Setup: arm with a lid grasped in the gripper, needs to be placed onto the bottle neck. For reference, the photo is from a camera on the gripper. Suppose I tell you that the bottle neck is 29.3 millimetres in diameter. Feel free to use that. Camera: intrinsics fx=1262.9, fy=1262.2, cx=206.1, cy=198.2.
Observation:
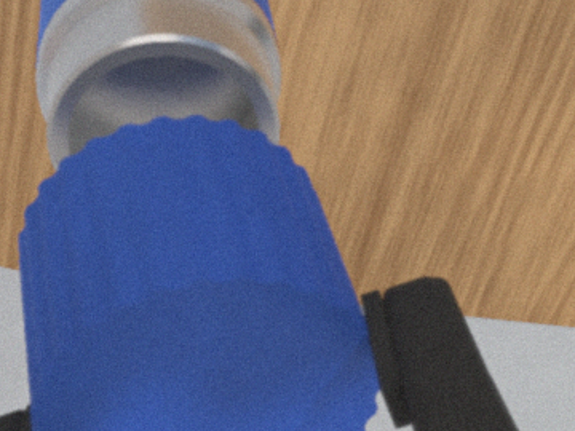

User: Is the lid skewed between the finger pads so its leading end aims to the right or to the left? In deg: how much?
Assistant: left, 5 degrees
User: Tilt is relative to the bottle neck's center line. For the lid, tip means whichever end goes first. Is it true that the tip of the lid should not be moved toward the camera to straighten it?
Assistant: Yes
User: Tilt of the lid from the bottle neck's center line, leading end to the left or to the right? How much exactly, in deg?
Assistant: left, 6 degrees
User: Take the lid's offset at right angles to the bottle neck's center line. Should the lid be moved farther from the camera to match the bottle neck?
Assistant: No
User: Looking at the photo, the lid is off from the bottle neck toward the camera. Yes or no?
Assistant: No
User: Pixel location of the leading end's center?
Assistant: x=171, y=241
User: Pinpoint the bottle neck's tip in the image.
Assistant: x=164, y=139
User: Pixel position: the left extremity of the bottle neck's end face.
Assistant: x=51, y=147
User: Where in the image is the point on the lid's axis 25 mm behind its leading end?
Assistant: x=208, y=402
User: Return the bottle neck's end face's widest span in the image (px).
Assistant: 224 px
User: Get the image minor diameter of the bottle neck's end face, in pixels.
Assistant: 185 px
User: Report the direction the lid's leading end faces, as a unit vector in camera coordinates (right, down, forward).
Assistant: [-0.17, -0.61, 0.78]
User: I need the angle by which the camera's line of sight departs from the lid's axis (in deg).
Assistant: 41 degrees
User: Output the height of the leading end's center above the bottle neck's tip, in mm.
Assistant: 18.5 mm
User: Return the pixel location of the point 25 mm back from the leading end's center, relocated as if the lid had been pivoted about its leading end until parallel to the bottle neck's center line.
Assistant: x=183, y=400
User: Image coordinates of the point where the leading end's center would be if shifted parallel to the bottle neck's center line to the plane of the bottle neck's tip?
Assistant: x=164, y=149
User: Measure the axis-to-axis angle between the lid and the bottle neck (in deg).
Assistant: 6 degrees
